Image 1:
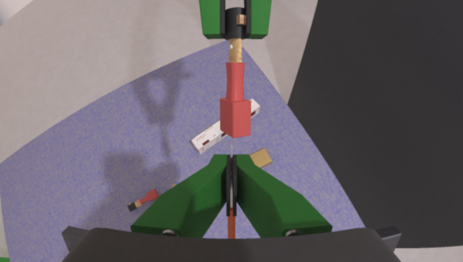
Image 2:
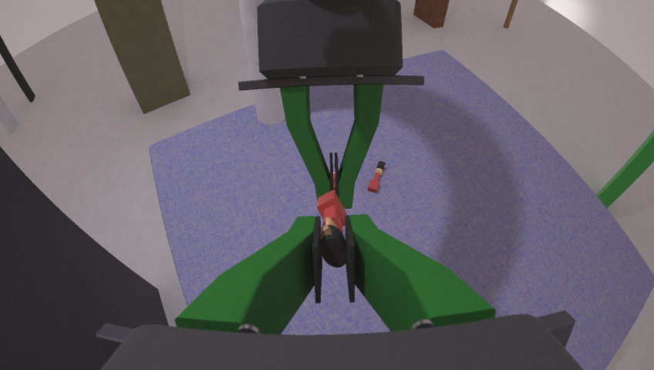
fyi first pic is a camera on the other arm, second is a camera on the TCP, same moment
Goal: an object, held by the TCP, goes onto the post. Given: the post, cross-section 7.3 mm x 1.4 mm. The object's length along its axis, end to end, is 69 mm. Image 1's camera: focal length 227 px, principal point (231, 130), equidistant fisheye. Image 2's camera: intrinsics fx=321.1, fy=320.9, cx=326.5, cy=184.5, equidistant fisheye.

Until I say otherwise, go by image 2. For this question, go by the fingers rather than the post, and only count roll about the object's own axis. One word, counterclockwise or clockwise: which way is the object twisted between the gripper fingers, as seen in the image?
counterclockwise

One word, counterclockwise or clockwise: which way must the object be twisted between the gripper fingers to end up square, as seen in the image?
clockwise

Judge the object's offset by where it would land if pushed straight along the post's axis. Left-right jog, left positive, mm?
-2 mm

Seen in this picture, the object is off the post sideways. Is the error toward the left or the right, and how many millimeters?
Toward the left, 2 mm

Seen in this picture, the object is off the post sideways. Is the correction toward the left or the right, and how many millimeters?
Toward the right, 2 mm

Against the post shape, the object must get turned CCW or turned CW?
CW

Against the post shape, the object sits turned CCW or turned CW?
CCW

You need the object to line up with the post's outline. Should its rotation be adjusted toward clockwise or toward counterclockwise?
It should be adjusted toward clockwise.

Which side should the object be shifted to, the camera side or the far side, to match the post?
The far side, 8 mm.
